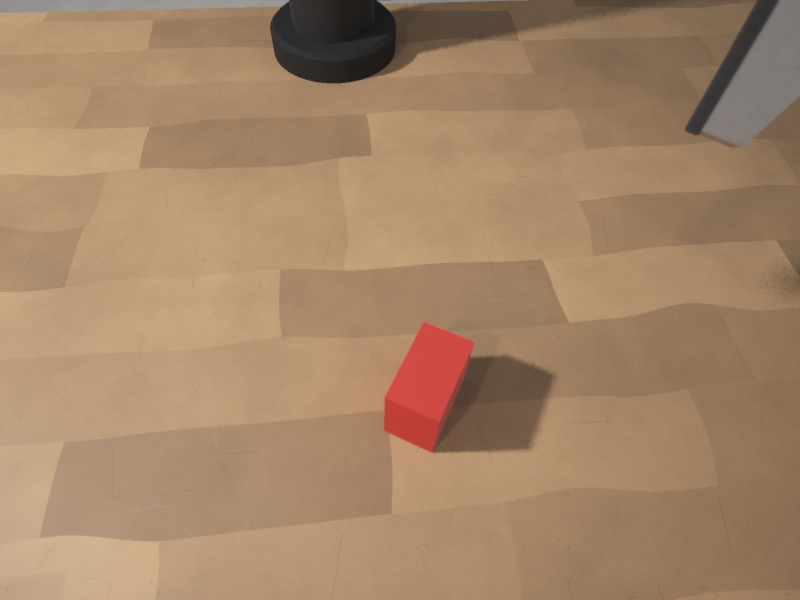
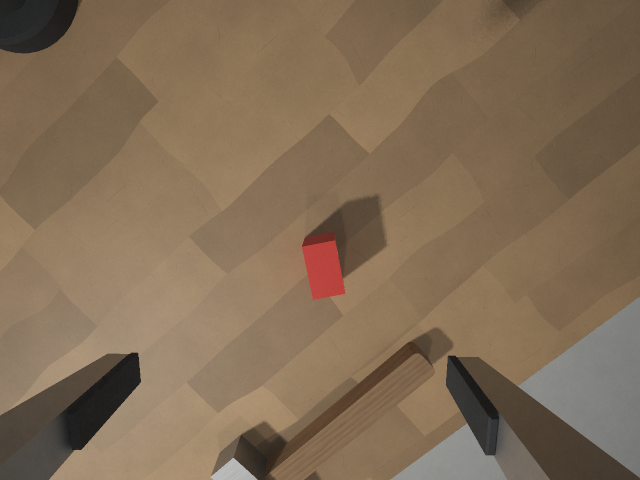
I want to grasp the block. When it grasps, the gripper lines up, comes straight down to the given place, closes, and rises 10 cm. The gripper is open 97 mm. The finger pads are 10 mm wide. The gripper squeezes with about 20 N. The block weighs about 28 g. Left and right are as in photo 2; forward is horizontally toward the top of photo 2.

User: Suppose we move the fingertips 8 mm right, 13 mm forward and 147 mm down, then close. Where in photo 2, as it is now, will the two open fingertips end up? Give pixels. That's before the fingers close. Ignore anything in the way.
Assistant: (252, 241) and (390, 242)

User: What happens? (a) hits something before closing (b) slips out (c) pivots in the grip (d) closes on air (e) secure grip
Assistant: e
